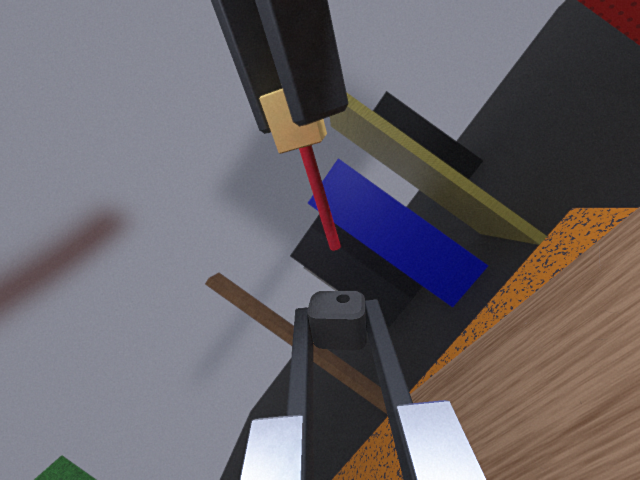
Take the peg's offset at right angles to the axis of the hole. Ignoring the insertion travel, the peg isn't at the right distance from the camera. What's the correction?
Bring it closer to the camera.
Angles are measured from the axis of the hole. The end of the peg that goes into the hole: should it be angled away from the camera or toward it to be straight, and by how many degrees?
Toward the camera, 2°
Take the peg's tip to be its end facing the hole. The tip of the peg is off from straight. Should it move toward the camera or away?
toward
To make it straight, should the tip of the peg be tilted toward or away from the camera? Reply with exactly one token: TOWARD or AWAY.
TOWARD
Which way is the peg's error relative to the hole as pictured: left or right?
Left
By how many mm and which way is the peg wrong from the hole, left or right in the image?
1.3 mm left
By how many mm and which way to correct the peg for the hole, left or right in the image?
1.3 mm right
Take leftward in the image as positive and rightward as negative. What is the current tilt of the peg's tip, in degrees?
-9°
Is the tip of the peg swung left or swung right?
It's swung right.
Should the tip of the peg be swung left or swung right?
It should be swung left.
